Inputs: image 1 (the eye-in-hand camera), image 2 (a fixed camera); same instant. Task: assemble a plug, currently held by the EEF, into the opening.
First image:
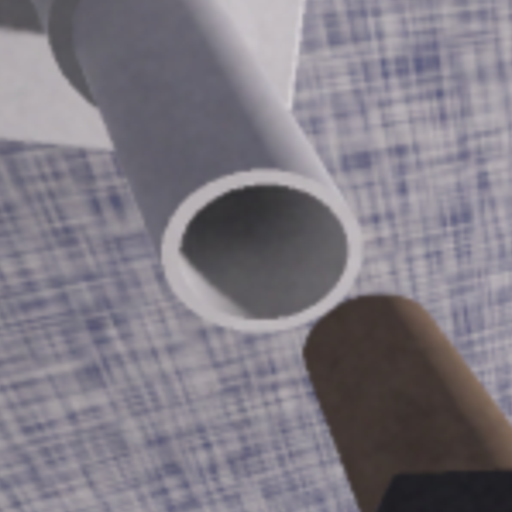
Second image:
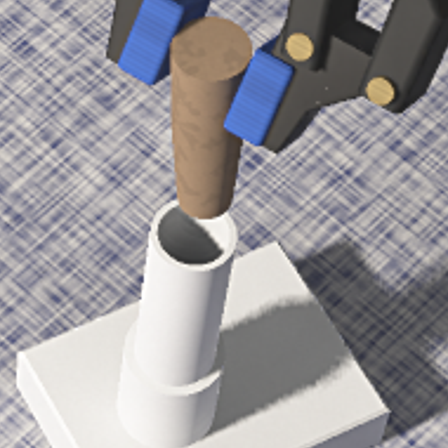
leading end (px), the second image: (205, 196)
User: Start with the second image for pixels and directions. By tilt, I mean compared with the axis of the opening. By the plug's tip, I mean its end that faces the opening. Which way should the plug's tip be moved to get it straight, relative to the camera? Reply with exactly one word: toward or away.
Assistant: away
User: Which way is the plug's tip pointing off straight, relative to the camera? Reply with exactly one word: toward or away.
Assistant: toward
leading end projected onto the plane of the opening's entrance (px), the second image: (195, 255)
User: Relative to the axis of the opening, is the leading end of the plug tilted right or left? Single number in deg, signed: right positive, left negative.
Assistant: +4
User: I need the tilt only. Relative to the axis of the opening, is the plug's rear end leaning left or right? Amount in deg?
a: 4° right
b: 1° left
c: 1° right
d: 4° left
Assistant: d
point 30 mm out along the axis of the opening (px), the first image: (375, 466)
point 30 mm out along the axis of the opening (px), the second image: (207, 146)
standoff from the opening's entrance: 20.5 mm
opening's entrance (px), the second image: (193, 234)
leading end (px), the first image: (371, 346)
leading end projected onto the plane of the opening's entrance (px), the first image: (297, 213)
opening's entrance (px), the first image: (267, 254)
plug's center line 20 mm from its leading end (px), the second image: (207, 131)
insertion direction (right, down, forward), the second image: [0.01, 0.57, 0.82]
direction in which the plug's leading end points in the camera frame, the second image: [0.07, 0.60, 0.80]
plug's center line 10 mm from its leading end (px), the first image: (418, 430)
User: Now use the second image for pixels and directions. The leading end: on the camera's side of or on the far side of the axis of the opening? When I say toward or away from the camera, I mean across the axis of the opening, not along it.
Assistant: camera's side
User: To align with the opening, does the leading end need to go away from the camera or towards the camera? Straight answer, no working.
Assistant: away
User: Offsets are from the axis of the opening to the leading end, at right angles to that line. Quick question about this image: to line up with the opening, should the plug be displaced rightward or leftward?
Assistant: It should be displaced leftward.
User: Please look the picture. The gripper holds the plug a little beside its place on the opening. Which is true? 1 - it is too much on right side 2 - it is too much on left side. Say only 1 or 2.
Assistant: 1
